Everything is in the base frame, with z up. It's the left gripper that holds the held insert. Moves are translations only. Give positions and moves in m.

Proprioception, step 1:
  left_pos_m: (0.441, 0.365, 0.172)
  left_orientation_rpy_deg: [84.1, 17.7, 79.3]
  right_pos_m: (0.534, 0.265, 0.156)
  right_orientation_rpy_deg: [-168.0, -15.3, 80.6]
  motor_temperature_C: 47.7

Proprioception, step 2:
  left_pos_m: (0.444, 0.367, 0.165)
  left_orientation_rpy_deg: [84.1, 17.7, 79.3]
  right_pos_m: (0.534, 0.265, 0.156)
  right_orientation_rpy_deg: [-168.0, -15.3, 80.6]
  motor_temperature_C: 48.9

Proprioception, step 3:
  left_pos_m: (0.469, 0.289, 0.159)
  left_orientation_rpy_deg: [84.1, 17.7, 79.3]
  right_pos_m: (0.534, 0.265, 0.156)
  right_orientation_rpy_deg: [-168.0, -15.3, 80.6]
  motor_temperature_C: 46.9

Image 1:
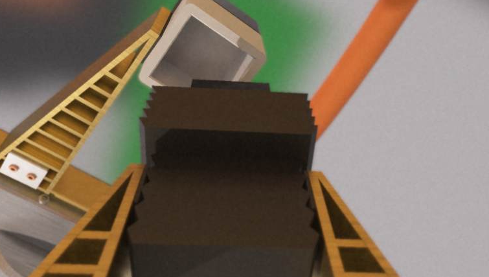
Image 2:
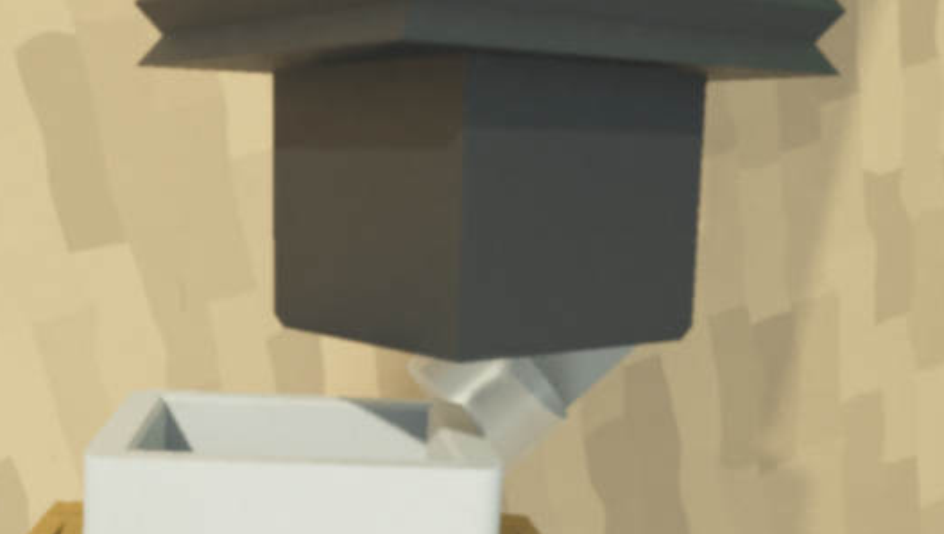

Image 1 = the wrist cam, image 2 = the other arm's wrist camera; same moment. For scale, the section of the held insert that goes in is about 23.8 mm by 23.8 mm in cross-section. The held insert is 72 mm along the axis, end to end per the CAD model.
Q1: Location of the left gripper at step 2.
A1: (0.444, 0.367, 0.165)

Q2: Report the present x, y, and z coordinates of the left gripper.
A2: (0.469, 0.289, 0.159)
